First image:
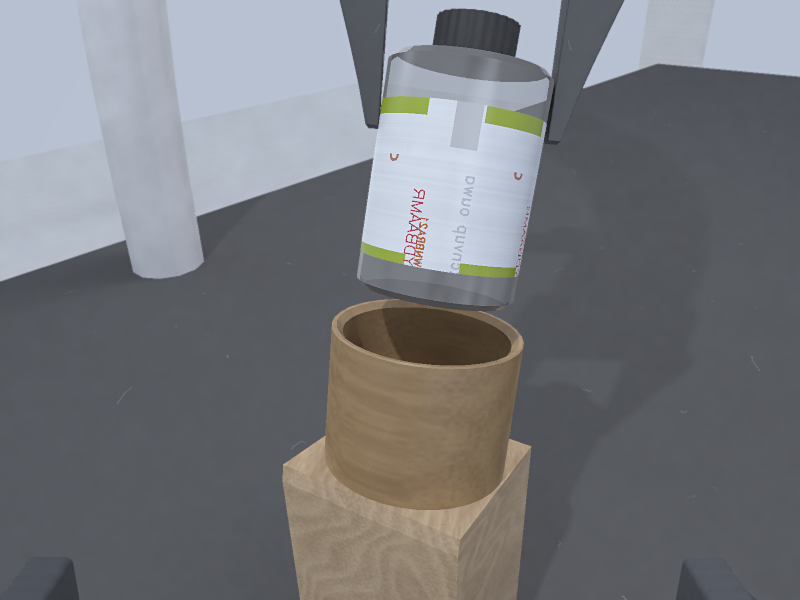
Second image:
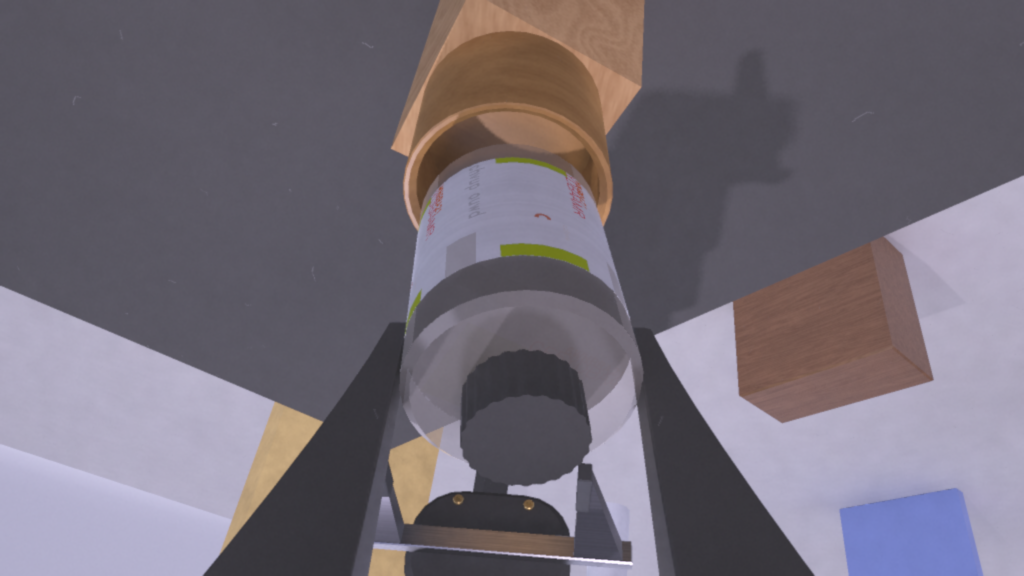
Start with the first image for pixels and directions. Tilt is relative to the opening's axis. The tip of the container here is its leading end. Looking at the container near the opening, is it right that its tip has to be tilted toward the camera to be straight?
No
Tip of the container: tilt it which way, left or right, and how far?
3° to the right
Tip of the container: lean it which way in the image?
Right
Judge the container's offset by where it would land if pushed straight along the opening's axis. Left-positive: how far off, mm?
-0.7 mm
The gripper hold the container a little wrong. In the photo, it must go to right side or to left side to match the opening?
Left side
